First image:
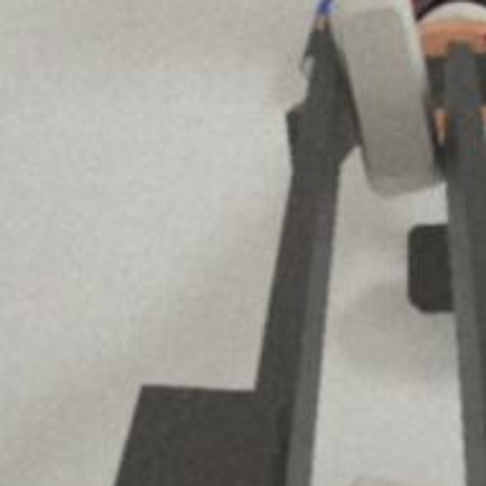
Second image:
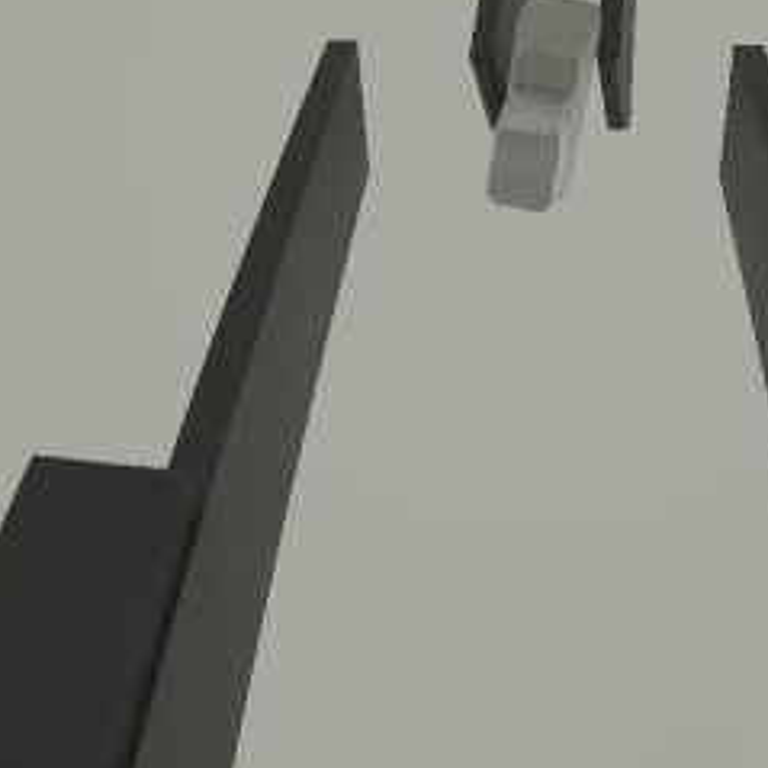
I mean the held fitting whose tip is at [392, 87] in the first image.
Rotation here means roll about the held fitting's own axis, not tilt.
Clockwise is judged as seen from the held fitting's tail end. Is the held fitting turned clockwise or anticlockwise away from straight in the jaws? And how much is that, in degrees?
13° anticlockwise

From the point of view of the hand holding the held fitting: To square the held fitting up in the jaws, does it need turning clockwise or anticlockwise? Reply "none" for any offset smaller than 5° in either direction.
Clockwise

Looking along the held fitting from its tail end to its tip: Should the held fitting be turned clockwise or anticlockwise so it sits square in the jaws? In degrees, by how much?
13° clockwise
